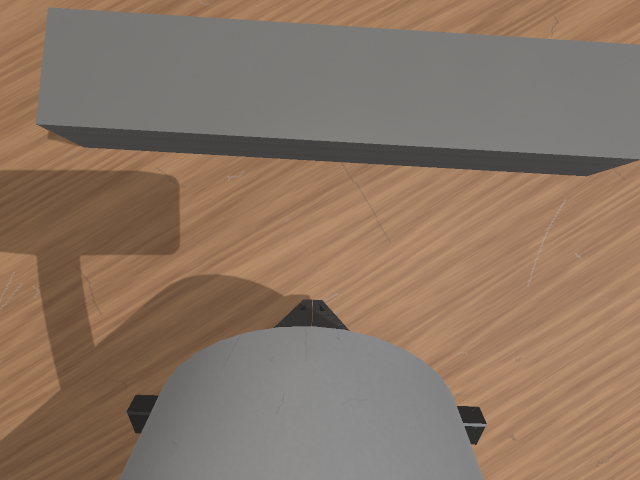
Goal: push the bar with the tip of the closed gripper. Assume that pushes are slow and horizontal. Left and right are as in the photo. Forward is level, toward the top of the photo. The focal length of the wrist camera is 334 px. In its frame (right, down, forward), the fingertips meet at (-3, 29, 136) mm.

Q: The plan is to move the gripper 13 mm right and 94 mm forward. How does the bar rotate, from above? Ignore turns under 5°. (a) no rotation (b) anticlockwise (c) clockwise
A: a
